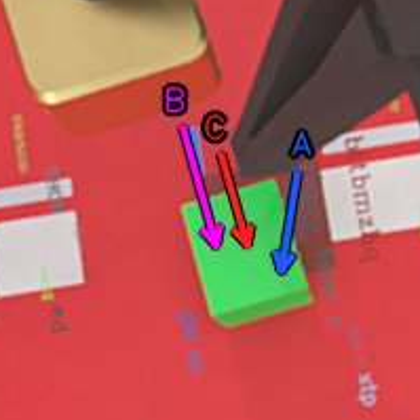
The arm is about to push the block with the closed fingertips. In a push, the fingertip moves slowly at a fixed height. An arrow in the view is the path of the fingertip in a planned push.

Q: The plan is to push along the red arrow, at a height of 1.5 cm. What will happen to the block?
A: It slides along with almost no turn.
